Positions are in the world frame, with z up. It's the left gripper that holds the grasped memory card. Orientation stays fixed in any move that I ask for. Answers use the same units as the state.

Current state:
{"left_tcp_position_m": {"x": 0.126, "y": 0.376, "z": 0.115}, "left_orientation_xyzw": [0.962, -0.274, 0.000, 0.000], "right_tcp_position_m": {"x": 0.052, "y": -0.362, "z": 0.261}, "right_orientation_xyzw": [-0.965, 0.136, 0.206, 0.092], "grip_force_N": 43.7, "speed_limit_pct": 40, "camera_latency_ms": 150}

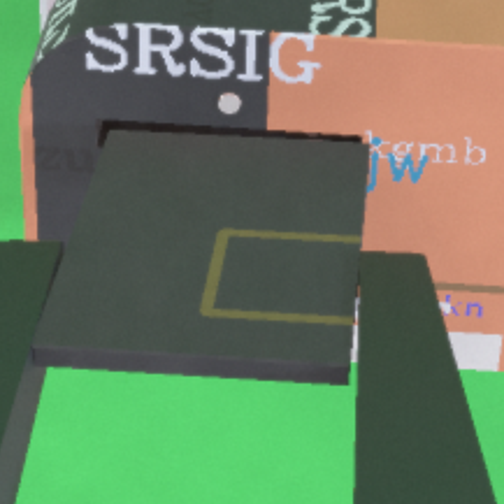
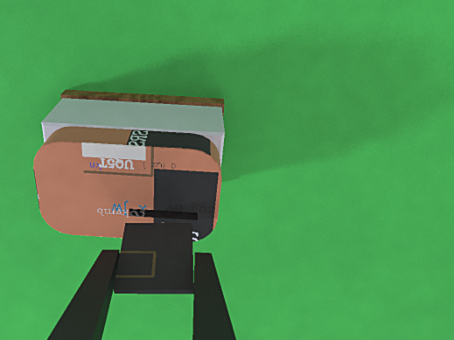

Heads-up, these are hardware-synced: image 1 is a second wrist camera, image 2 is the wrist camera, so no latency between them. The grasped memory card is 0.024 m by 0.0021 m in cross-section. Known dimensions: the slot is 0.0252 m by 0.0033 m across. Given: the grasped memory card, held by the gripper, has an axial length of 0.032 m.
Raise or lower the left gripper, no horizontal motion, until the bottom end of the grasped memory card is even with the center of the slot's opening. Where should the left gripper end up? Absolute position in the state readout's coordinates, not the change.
{"x": 0.126, "y": 0.376, "z": 0.111}
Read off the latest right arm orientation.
[-0.965, 0.136, 0.206, 0.092]
